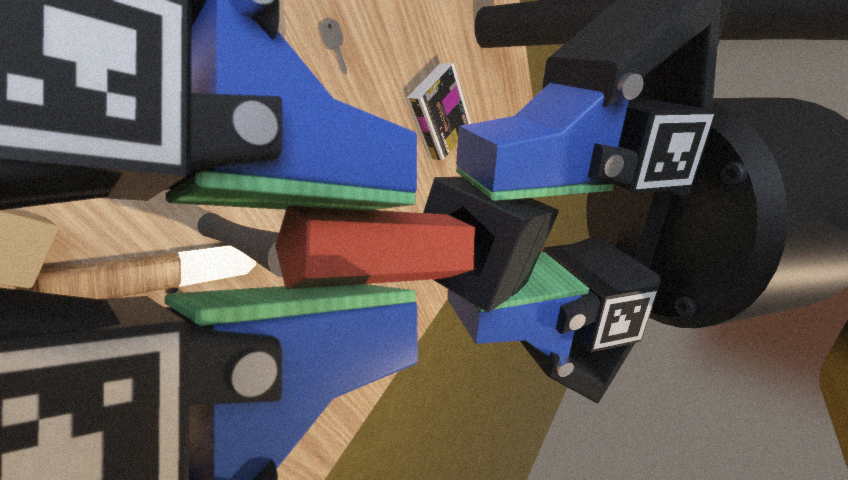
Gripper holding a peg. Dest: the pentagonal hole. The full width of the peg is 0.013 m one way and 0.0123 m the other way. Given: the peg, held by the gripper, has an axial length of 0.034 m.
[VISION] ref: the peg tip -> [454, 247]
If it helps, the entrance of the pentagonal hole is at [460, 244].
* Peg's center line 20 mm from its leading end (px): [369, 247]
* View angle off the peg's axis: 45.7°
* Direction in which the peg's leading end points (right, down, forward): [0.76, 0.01, 0.64]
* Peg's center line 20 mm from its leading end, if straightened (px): [395, 265]
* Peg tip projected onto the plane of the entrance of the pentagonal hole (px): [460, 245]

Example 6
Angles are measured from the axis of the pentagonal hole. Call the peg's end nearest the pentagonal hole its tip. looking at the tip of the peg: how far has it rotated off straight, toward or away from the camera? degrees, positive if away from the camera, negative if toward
-14.5°

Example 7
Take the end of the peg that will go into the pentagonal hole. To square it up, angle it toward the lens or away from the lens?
Away from the lens

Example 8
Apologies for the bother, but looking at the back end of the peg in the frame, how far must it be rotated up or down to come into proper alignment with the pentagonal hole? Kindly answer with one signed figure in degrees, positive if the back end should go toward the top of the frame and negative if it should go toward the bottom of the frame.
-12.3°

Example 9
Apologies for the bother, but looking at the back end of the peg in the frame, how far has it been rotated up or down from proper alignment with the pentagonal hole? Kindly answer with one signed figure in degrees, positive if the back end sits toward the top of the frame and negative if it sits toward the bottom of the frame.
+12.3°

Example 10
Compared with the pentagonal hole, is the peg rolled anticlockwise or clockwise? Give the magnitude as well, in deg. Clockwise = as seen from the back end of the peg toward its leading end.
25.1° anticlockwise
